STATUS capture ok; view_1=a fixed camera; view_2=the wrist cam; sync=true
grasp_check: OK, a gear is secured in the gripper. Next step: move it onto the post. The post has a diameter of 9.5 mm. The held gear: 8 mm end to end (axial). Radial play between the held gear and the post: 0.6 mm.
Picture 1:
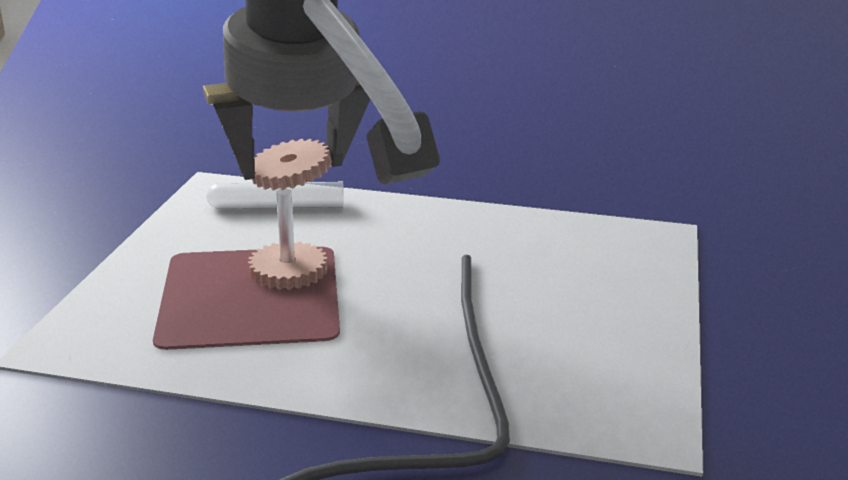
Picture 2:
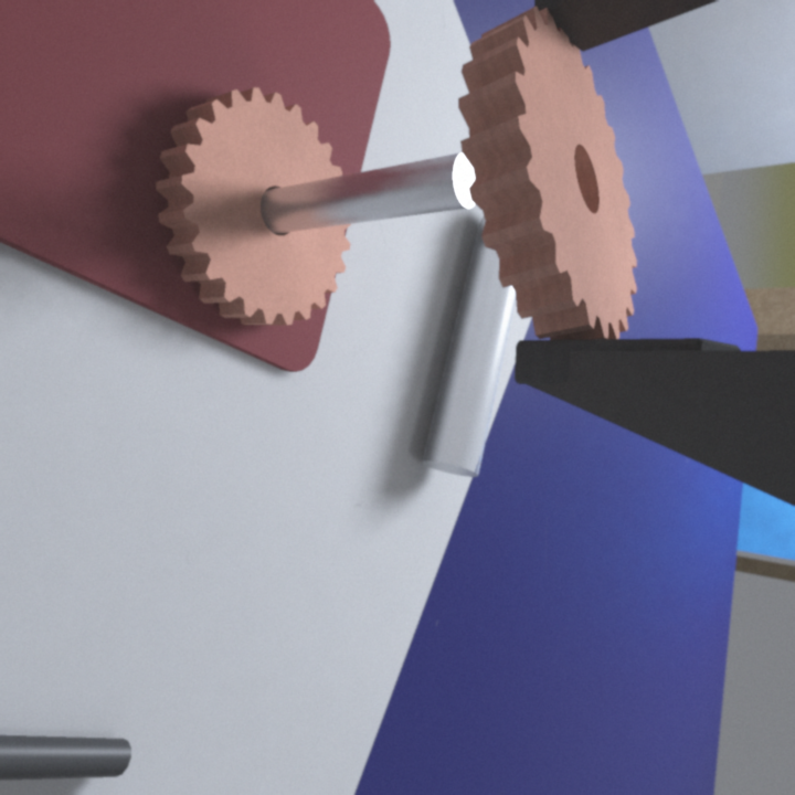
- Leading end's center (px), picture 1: (291,170)
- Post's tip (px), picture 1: (283,191)
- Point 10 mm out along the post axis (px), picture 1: (282,176)
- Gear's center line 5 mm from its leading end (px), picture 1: (289,162)
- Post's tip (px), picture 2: (467,180)
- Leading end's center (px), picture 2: (537,196)
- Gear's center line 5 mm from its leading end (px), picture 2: (567,186)
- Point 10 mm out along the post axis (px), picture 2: (519,171)
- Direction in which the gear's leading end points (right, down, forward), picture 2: [-0.81, 0.13, 0.58]
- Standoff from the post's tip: 14 mm
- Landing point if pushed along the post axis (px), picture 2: (459,206)
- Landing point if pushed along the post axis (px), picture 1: (292,191)
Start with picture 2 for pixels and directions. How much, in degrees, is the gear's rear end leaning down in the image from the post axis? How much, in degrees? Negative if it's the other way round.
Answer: -10
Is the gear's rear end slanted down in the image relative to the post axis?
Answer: No
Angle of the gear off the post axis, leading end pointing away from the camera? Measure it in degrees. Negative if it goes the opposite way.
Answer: -4
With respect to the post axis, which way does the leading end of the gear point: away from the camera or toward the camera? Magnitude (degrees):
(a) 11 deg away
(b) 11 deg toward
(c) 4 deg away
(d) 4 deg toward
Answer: d
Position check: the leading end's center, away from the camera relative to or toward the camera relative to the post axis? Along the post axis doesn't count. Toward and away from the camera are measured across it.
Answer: Toward
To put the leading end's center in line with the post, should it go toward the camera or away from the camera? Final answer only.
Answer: Away
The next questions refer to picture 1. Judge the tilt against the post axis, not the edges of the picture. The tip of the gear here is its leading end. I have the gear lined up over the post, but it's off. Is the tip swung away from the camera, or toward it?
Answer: Away from the camera.
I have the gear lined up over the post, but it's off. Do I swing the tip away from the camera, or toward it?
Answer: Toward the camera.
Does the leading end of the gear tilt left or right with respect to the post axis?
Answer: Right
